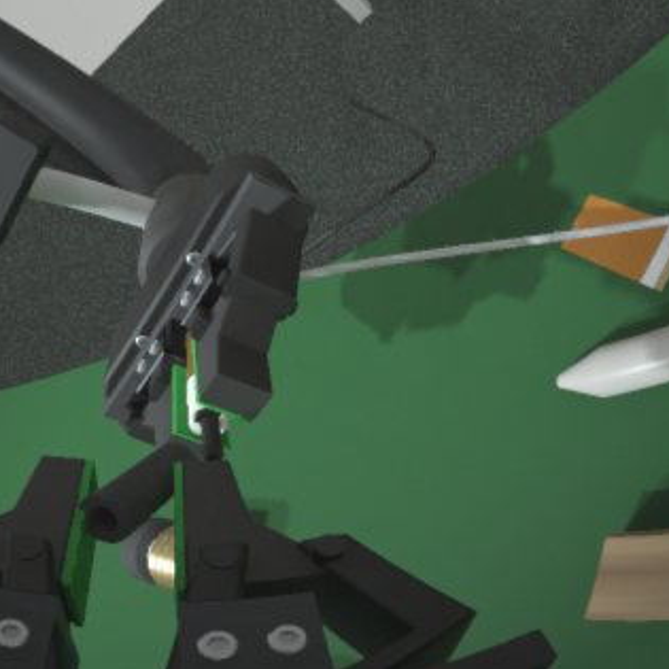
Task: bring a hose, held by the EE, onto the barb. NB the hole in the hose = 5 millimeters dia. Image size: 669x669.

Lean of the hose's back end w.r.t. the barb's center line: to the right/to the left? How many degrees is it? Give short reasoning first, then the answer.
Leading end at [176, 462]
20 mm back along its center line: [130, 499]
If it were straight, that would be at [177, 532]
The difference has a component of 44.1 px to the left
At about 5.94 px/mm, that's 44.1 / 5.94 = 7.4 mm
Its back end leans asin(7.4 / 20) = 22° that way, so its leading end points to the right
So: left, 22°

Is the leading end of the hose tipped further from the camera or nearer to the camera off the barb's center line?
further

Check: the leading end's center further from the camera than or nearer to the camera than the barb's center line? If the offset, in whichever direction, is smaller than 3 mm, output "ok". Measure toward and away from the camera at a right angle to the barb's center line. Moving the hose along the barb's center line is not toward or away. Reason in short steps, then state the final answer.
Leading end at [176, 462], barb at [213, 459]
Gap along the axis ≈ 2.9 mm
Pushed straight on, it lands at [176, 453]
Its miss has a component of 7.6 px nearer to the camera
Scale that way ≈ 3.24 px/mm
Offset = 7.6 / 3.24 = 2.3 mm
So: ok

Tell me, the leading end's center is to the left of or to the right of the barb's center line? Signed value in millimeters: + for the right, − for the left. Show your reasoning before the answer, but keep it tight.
Leading end at [176, 462], barb at [213, 459]
Gap along the axis ≈ 2.9 mm
Pushed straight on, it lands at [176, 453]
Its miss has a component of 36.4 px to the left
Scale that way ≈ 4.93 px/mm
Offset = 36.4 / 4.93 = 7.4 mm
So: -7.4

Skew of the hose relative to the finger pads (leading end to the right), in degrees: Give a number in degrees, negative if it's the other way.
+22

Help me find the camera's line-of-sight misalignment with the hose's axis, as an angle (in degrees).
32°

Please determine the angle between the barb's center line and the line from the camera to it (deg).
43°

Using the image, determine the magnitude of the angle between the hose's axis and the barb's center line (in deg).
30°
